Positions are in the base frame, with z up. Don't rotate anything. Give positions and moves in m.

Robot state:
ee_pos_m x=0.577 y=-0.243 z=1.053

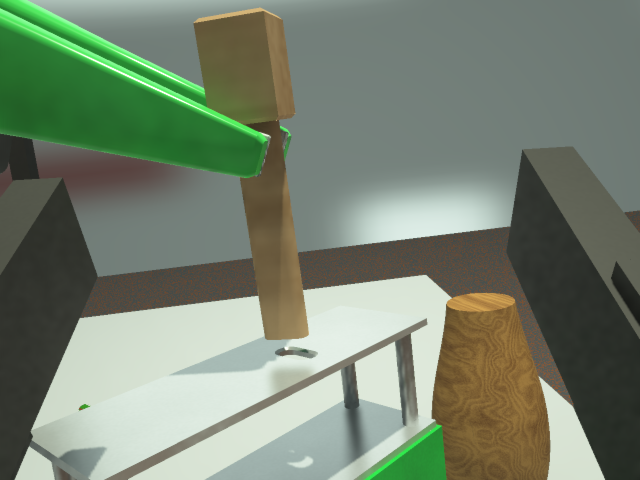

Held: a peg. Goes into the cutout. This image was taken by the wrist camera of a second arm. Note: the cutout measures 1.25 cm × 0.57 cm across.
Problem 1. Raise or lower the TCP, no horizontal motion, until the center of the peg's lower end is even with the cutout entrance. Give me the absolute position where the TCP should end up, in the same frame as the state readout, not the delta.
x=0.577 y=-0.243 z=1.048
